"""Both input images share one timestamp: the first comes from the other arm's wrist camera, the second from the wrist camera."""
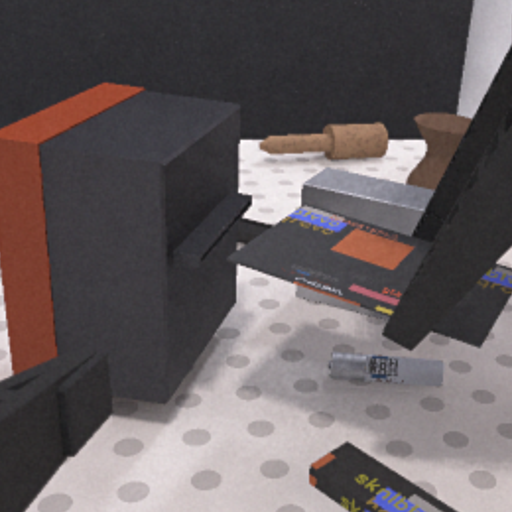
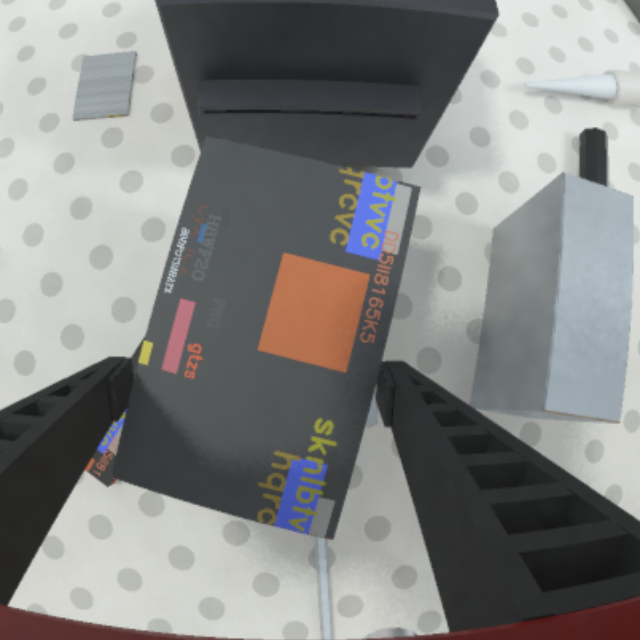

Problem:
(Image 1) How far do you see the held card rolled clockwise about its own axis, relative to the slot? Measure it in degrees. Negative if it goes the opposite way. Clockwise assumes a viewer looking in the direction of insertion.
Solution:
-2
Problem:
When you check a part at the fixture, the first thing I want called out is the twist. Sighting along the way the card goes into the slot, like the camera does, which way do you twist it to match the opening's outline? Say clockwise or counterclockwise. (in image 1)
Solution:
clockwise
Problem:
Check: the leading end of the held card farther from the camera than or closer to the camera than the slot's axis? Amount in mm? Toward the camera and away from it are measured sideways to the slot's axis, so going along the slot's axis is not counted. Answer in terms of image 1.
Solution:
1 mm closer
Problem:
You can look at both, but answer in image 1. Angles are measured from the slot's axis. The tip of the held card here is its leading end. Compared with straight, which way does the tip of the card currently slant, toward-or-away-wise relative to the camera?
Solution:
Away from the camera
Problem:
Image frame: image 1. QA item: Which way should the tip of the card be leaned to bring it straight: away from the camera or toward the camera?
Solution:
The tip should be leaned 12° toward the camera.
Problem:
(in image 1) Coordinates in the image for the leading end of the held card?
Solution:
[268, 229]
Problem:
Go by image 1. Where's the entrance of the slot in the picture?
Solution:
[228, 228]
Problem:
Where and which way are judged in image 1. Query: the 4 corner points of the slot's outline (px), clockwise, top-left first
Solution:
[250, 200], [250, 204], [201, 262], [201, 257]
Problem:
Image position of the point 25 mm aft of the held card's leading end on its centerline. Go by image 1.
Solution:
[333, 250]
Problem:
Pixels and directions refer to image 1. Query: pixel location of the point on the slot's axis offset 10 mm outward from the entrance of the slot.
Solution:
[256, 232]
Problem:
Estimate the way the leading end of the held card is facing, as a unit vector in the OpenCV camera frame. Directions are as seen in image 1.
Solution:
[-0.92, -0.30, 0.25]
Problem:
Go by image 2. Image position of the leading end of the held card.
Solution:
[312, 159]
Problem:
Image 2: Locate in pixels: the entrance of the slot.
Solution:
[311, 112]
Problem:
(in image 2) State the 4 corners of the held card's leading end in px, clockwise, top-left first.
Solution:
[211, 136], [415, 185], [414, 186], [212, 137]
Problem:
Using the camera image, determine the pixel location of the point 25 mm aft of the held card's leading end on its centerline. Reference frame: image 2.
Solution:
[286, 257]
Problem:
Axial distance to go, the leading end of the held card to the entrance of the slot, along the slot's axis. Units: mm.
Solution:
14 mm
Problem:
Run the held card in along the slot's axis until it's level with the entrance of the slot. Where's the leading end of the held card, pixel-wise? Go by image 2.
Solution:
[312, 108]
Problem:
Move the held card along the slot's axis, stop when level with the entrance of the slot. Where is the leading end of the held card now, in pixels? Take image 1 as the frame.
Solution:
[228, 223]
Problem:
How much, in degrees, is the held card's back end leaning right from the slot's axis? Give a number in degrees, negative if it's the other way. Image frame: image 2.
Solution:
-14
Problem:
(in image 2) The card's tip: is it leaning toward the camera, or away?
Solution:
toward
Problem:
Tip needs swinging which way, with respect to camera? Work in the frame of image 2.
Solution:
Away from the camera.
